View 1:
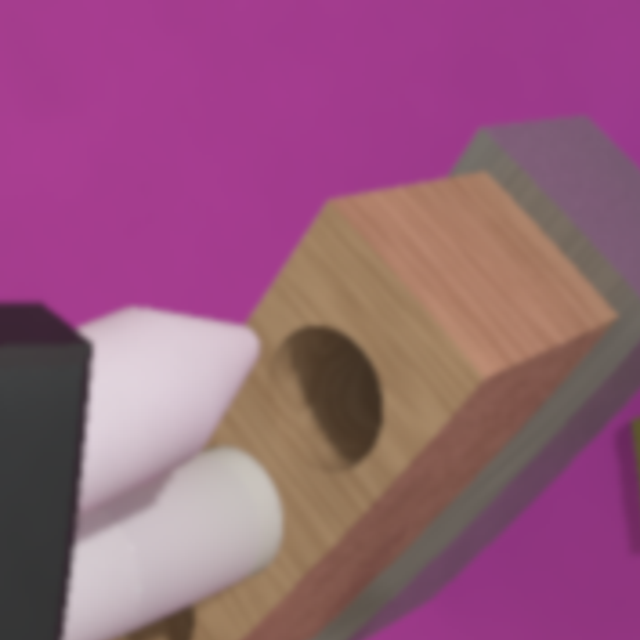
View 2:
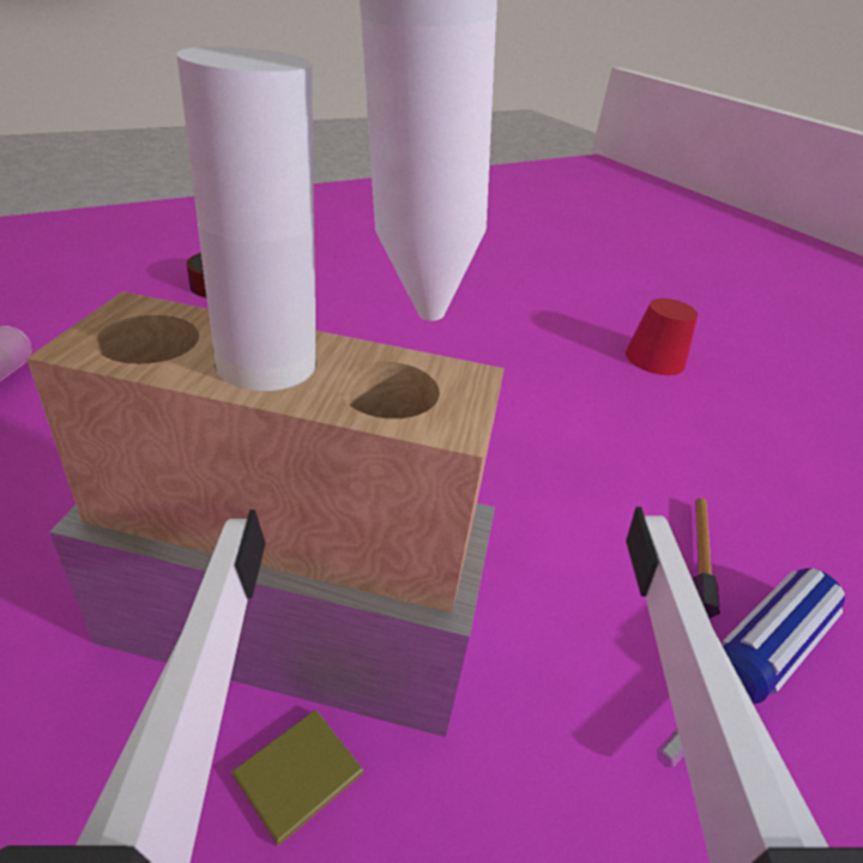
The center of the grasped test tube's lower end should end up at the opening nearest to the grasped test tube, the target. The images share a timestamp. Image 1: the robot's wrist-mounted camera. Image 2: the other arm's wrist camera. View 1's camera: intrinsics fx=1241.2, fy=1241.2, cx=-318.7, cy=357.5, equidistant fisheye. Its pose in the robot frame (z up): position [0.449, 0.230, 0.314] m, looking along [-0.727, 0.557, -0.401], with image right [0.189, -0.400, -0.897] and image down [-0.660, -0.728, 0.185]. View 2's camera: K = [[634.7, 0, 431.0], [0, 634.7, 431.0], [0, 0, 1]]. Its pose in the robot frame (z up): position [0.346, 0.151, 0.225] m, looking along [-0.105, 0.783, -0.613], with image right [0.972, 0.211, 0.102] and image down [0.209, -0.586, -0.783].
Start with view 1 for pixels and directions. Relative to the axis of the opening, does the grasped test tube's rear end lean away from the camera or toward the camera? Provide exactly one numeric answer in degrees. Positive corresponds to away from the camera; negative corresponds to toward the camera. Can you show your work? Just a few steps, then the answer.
If it were straight, the grasped test tube would be seen about 41° from end-on
It's seen about 44° from end-on
Its rear end leans 44 - 41 = 3° away from the camera, so its leading end points toward the camera
Final answer: +3

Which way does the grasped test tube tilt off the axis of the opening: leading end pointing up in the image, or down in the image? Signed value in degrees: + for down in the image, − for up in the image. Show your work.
Leading end at (244, 344)
30 mm back along its center line: (128, 398)
If it were straight, that would be at (129, 378)
The difference has a component of 18.6 px down in the image
At about 6.18 px/mm, that's 18.6 / 6.18 = 3.0 mm
Its rear end leans asin(3.0 / 30) = 6° that way, so its leading end points up in the image
Final answer: -6

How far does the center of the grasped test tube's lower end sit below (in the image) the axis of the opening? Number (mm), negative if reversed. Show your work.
Leading end at (244, 344), opening at (323, 399)
Gap along the axis ≈ 18.9 mm
Pushed straight in, it lands at (306, 326)
Its miss has a component of 74.2 px up in the image
Scale that way ≈ 5.37 px/mm
Offset = 74.2 / 5.37 = 13.8 mm
Final answer: -13.8
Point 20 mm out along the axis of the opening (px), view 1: (259, 422)
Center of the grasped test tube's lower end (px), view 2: (431, 314)
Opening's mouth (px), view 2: (389, 388)
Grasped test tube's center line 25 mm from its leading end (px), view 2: (430, 224)
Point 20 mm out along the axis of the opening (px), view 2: (394, 324)
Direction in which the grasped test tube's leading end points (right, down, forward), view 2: [0.01, 0.76, 0.65]
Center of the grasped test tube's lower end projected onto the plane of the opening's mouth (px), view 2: (424, 372)
